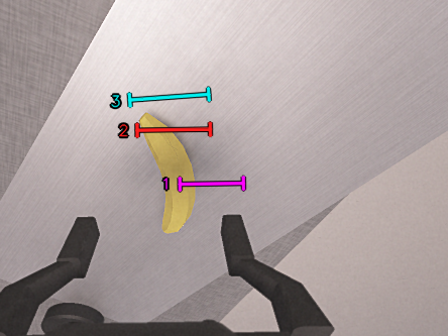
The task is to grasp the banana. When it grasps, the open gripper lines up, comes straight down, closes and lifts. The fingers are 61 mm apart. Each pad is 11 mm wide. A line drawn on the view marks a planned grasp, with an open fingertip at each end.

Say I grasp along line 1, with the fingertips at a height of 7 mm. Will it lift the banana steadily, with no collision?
No.
